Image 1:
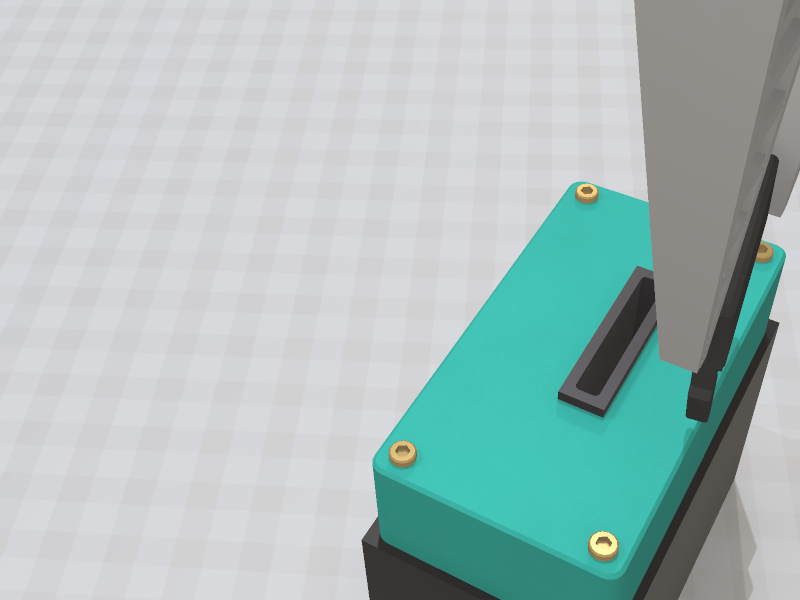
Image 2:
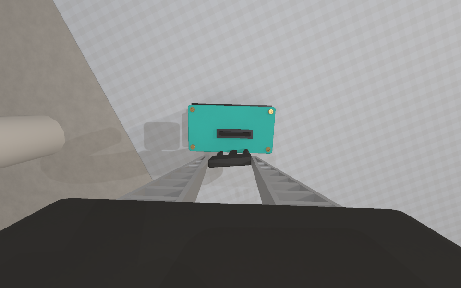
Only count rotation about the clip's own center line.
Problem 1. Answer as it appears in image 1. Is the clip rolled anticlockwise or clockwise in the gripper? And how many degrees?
8° anticlockwise

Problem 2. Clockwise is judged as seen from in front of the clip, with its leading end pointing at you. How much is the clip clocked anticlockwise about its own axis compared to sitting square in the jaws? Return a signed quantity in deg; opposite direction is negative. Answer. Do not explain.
-8

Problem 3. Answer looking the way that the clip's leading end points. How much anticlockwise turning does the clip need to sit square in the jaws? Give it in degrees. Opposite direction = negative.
-8

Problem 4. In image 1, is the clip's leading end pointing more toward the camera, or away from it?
Away

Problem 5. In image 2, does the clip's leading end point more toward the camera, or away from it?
Away

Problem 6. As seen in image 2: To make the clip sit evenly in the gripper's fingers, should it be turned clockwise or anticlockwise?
Clockwise
